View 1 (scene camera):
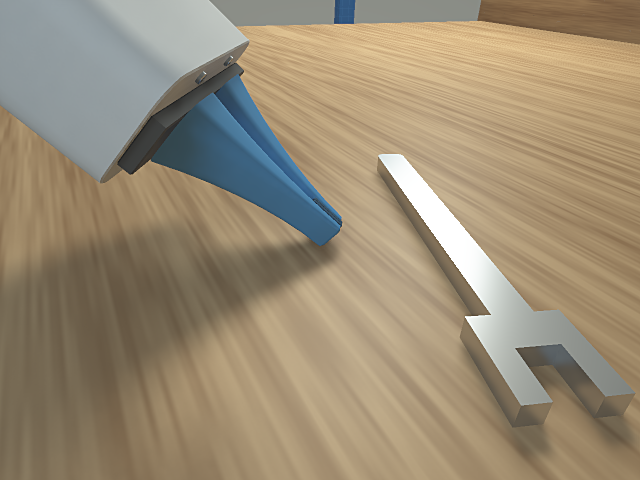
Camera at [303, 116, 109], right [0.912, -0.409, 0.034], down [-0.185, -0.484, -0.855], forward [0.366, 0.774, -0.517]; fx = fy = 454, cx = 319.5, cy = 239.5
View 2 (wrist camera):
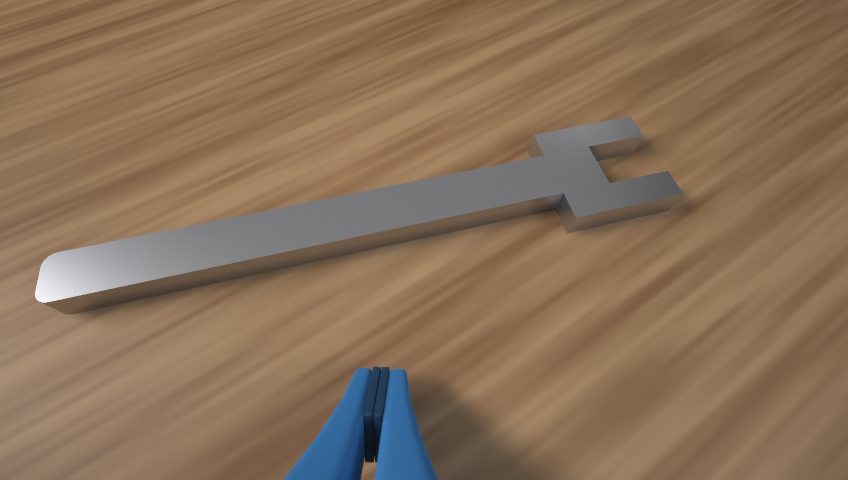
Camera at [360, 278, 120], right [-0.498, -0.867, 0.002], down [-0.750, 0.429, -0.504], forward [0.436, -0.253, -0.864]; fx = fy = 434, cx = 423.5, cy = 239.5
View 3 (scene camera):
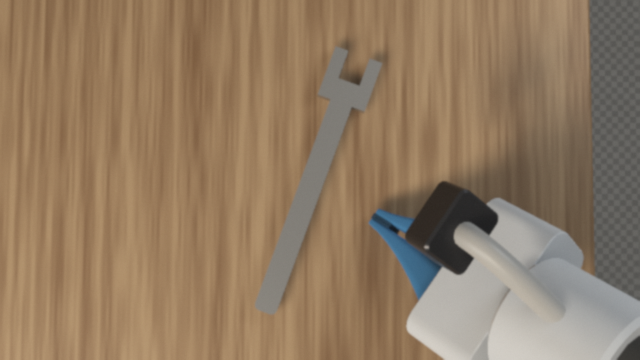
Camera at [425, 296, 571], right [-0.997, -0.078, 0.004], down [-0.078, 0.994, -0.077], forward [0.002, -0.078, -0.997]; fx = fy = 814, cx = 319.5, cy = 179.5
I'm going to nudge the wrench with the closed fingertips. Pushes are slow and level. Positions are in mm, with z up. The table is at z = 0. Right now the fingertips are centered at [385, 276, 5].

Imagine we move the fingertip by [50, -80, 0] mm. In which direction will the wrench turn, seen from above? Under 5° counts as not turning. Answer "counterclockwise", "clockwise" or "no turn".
counterclockwise
